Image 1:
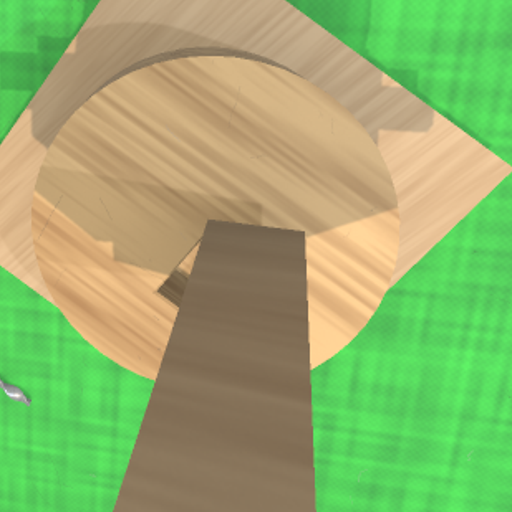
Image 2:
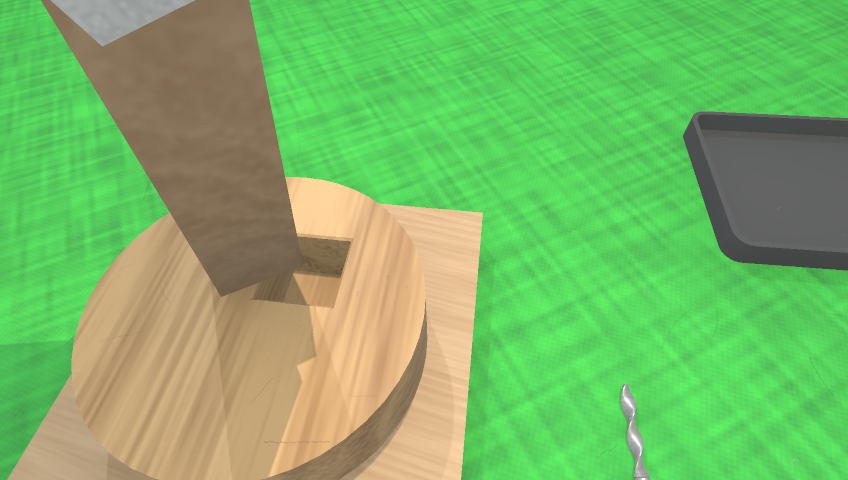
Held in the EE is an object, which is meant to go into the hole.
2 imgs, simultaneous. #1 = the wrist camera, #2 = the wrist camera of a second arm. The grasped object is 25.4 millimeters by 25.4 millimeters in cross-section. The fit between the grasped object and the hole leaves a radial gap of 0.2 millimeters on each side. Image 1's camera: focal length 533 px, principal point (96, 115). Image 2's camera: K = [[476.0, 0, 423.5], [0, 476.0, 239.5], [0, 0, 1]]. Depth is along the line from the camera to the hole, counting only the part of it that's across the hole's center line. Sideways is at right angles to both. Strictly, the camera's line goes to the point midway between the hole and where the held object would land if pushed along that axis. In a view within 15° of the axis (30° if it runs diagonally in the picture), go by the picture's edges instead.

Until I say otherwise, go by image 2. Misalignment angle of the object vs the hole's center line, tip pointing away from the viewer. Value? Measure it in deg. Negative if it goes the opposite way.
11
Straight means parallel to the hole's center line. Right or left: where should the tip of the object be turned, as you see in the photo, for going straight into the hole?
right
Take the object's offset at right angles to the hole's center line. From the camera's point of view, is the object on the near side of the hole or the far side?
The far side.
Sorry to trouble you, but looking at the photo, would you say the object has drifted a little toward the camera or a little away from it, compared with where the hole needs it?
away
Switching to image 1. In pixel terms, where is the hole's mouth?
(216, 288)
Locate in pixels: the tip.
(252, 266)
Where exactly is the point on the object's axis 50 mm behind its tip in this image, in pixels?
(234, 400)
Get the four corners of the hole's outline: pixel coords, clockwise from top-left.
(208, 232), (278, 284), (223, 342), (156, 292)
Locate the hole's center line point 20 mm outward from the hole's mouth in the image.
(220, 327)
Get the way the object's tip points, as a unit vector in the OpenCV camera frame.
[0.33, -0.27, 0.90]
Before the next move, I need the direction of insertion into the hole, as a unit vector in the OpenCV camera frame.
[0.16, -0.21, 0.96]
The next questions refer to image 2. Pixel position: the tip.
(249, 247)
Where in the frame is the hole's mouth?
(303, 267)
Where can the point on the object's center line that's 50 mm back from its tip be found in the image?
(208, 141)
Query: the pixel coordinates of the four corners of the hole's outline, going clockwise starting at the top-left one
(278, 233), (350, 240), (331, 305), (252, 297)
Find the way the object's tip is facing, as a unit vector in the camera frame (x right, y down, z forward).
[-0.13, 0.50, 0.86]
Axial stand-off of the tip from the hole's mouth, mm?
9 mm
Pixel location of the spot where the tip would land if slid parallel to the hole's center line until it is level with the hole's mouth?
(258, 263)
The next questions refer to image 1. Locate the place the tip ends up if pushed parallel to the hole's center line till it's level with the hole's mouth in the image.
(249, 251)
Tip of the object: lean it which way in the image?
Left
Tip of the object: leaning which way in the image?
Right
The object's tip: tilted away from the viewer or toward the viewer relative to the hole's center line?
Toward
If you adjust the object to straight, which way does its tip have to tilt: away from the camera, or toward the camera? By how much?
Away from the camera, 2 degrees
